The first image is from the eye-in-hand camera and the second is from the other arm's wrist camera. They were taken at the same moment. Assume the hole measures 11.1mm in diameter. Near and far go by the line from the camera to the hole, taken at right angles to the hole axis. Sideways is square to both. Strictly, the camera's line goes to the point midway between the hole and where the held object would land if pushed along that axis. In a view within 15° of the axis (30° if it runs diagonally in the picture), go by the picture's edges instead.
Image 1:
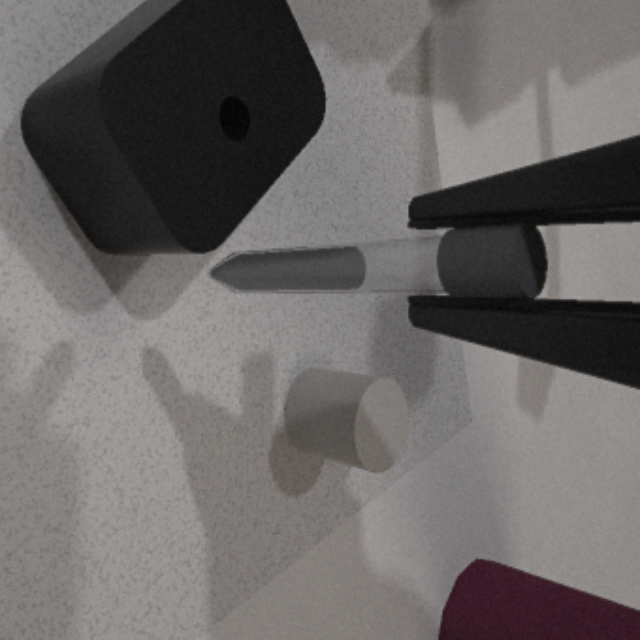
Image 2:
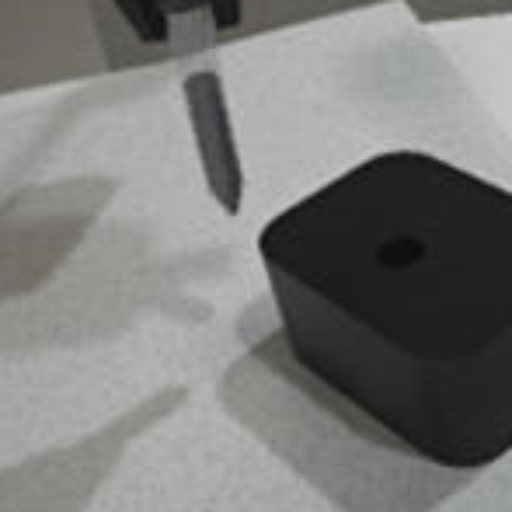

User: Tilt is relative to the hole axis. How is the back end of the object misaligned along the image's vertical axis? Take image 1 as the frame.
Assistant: Tilted up
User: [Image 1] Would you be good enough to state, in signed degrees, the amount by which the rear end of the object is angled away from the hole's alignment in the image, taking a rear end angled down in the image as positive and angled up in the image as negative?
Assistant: -3°
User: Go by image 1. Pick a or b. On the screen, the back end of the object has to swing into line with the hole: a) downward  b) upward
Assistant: a
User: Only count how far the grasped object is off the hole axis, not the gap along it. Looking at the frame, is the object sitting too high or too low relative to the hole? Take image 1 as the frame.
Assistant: Too low
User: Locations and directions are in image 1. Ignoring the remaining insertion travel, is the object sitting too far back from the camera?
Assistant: No.
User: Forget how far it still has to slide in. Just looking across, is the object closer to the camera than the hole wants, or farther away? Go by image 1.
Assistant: closer
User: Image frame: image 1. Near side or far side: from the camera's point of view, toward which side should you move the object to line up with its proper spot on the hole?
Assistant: Far side
